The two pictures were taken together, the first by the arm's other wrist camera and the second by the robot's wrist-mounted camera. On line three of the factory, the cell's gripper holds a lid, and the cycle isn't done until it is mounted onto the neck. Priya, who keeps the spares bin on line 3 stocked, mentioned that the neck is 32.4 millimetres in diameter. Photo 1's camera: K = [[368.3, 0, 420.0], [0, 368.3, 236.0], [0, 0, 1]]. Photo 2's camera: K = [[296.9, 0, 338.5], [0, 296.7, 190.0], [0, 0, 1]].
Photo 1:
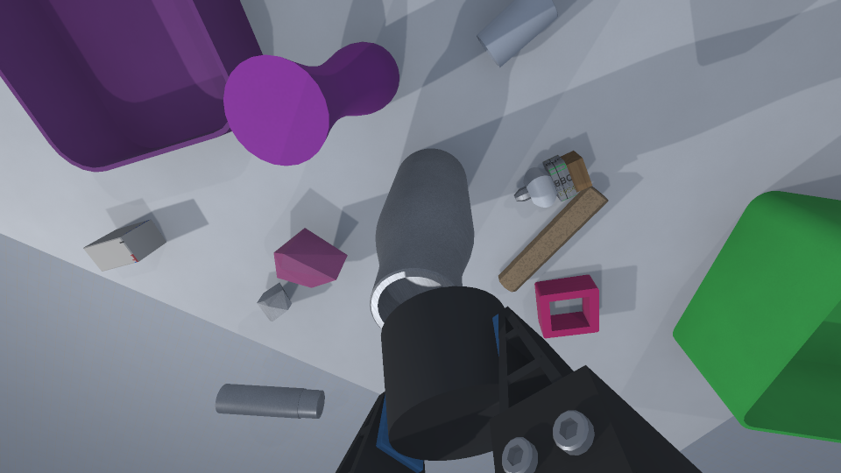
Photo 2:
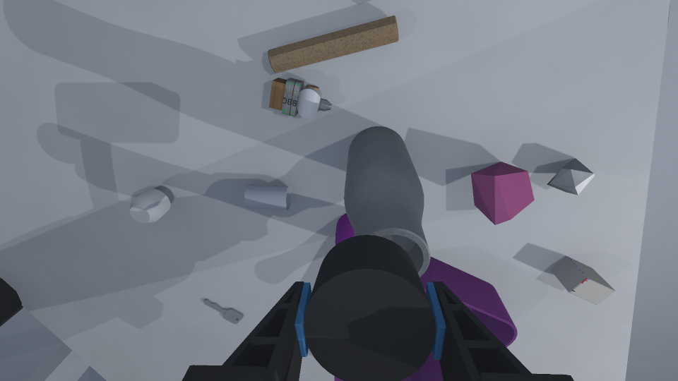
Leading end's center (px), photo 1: (444,329)
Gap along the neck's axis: 15.8 mm
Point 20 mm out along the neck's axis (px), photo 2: (396,296)
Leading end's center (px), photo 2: (367,281)
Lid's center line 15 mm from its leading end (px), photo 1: (455,376)
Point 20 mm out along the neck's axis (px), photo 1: (411,352)
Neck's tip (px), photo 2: (391,260)
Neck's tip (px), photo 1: (416,309)
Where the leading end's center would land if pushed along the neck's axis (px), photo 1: (444,297)
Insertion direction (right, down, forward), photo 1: [0.07, -0.46, 0.89]
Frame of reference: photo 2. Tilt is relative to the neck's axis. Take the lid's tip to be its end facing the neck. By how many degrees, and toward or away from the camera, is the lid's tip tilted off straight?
17 degrees, away from the camera.
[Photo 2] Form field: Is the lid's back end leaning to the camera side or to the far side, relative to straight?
The back end leans 17° to the camera side.
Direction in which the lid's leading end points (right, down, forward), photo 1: [-0.14, -0.62, 0.77]
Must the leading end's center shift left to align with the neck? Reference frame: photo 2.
No
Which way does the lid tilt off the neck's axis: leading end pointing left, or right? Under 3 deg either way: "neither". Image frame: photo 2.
neither
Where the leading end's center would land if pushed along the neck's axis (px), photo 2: (366,254)
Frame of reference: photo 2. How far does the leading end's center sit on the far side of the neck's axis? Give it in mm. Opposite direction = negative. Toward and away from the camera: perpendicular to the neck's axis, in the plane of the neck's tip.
-3.8
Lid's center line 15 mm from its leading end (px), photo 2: (368,304)
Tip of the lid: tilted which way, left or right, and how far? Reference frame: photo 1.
12° to the left
